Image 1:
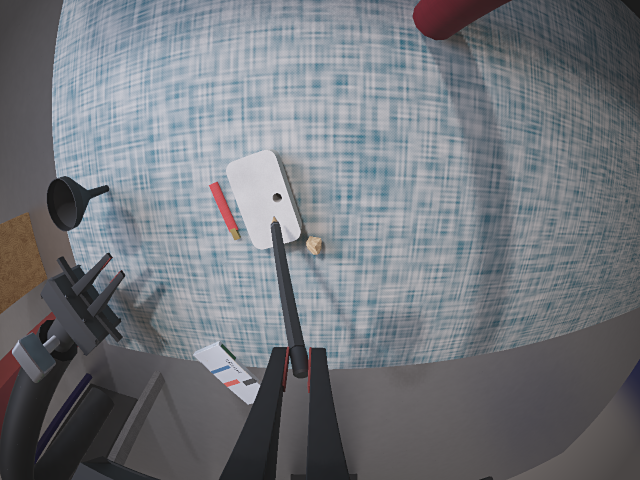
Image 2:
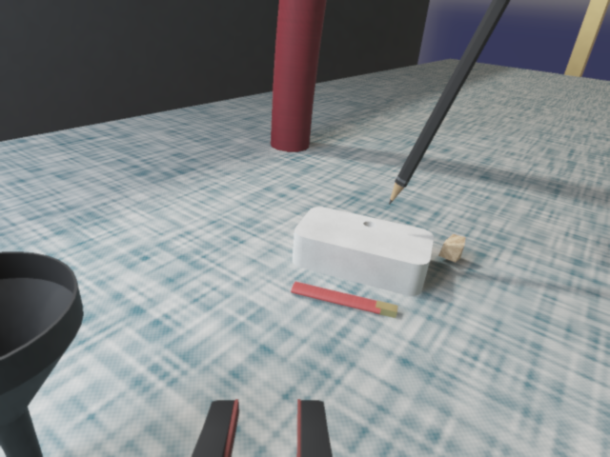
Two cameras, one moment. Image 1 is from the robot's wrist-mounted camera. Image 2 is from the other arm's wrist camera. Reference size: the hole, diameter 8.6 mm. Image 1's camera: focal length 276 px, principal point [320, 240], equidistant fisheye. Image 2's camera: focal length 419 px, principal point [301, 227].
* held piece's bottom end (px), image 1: [273, 216]
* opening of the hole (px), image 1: [277, 197]
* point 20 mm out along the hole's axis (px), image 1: [273, 203]
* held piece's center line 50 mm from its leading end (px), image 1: [279, 252]
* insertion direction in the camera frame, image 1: [0.00, -0.36, 0.93]
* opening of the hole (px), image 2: [369, 224]
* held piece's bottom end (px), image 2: [389, 204]
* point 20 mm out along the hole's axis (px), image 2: [374, 197]
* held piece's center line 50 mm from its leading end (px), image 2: [428, 132]
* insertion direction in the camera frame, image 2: [-0.07, 0.87, 0.48]
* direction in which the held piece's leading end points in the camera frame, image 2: [-0.38, 0.83, 0.42]
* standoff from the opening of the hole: 18.8 mm
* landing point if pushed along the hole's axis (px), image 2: [384, 230]
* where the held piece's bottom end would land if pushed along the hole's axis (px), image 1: [277, 210]
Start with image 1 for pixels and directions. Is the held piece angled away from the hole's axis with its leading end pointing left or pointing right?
left
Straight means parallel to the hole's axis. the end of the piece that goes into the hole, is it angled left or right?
left
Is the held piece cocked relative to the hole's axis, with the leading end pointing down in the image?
no
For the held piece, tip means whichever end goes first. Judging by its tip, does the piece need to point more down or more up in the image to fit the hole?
down
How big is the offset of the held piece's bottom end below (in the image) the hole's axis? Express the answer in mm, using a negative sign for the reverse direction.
11.3
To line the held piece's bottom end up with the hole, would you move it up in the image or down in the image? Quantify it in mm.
up, 11.3 mm
